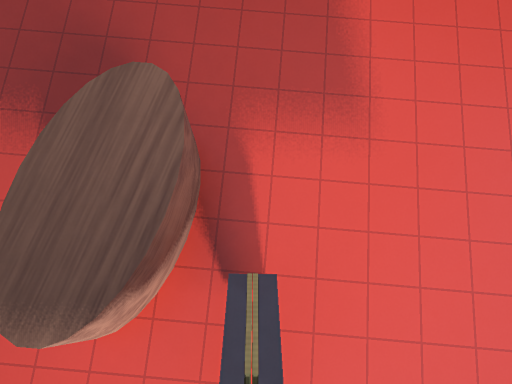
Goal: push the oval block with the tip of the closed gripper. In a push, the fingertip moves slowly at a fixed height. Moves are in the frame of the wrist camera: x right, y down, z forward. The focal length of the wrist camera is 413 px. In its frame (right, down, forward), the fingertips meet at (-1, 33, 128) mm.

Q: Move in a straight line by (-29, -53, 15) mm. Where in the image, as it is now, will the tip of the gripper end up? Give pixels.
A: (169, 134)

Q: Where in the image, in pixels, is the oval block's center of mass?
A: (113, 207)

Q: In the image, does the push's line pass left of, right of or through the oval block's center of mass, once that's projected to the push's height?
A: Right of it

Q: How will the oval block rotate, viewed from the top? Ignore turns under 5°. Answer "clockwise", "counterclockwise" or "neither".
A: counterclockwise

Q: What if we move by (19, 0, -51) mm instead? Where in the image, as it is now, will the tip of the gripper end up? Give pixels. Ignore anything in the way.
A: (349, 367)

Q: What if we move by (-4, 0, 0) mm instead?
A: (238, 299)
